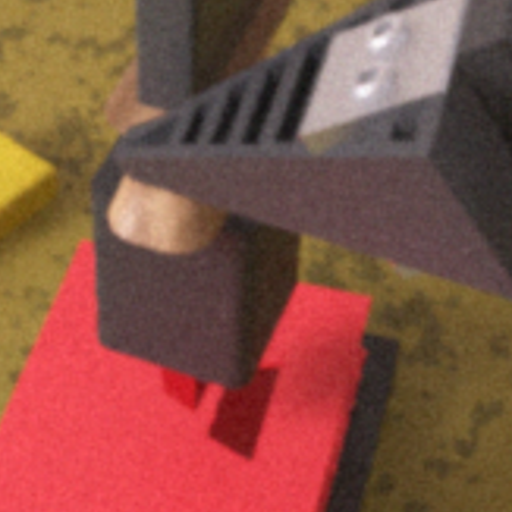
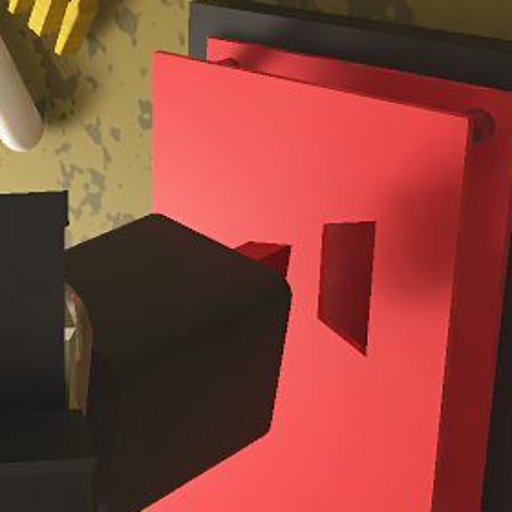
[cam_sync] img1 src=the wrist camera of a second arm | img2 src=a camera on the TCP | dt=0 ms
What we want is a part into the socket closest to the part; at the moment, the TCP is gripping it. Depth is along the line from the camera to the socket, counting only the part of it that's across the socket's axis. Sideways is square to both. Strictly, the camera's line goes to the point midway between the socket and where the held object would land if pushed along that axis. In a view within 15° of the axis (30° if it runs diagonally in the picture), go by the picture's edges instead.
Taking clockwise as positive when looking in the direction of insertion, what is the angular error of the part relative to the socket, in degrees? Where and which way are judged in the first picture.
6°
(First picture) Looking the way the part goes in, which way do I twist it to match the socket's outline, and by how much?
Counterclockwise, 6°
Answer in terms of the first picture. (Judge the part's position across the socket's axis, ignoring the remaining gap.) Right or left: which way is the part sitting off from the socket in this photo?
left
